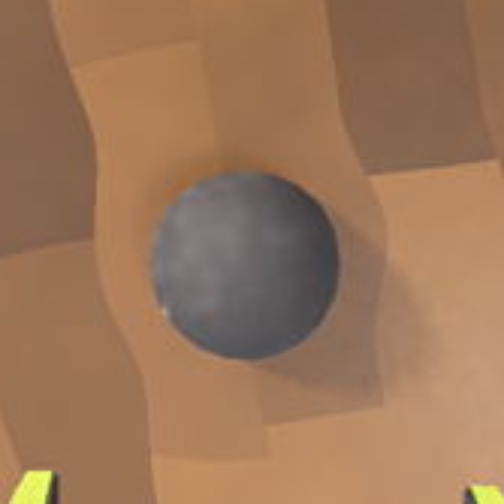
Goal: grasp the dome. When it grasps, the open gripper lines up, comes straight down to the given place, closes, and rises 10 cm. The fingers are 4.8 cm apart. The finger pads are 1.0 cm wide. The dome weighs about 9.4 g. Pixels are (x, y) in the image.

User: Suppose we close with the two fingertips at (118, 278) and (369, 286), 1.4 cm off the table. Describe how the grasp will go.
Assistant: It slips out of the fingers as they lift.
